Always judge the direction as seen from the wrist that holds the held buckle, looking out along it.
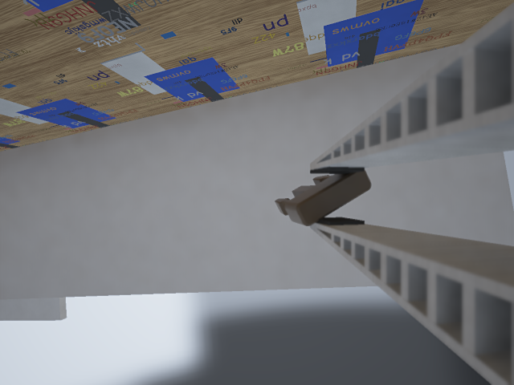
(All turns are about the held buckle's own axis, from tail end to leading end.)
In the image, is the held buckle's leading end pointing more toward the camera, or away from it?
Away
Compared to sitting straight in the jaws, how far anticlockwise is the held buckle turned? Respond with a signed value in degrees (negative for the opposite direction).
29
